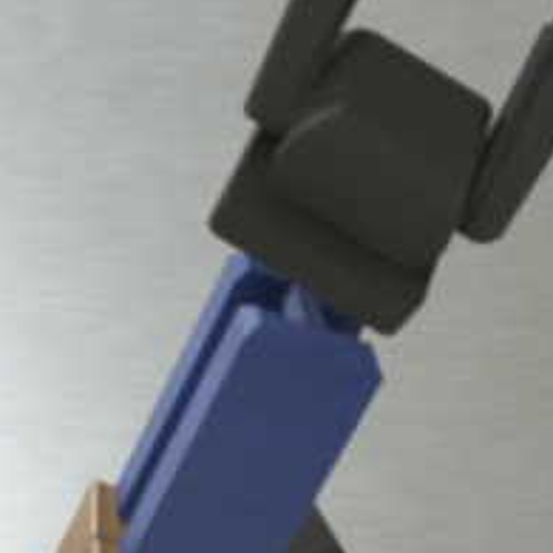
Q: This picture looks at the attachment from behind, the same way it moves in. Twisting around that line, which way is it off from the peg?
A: Clockwise.

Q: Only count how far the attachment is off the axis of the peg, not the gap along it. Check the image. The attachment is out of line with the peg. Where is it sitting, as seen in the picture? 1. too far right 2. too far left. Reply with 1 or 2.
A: 2

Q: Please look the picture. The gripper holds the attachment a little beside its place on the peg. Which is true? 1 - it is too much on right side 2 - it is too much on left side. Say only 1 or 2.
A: 2

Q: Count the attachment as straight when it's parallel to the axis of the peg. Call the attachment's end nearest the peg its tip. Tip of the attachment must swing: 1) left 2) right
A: 2

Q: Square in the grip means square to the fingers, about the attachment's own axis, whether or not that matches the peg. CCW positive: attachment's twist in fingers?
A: -3°

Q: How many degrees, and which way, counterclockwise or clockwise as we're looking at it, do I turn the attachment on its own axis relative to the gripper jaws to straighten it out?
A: 3 degrees counterclockwise

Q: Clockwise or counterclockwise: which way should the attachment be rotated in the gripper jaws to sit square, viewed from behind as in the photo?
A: Counterclockwise

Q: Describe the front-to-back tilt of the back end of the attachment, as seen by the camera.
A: Leaning toward the camera

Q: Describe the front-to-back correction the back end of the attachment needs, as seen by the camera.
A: Leaning away from the camera

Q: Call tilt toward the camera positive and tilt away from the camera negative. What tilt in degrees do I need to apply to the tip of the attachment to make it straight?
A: +20°
